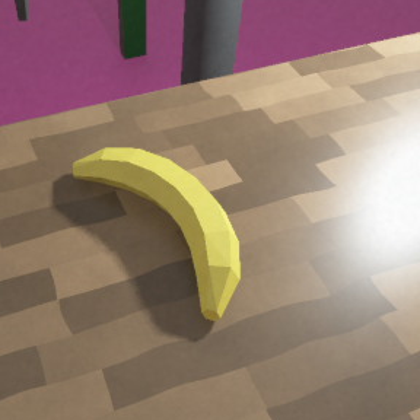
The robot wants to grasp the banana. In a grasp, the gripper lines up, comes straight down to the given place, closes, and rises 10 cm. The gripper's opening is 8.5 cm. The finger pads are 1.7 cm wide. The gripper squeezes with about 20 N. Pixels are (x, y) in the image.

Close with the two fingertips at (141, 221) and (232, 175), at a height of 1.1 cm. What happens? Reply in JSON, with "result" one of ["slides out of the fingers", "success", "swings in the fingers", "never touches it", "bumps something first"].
{"result": "success"}
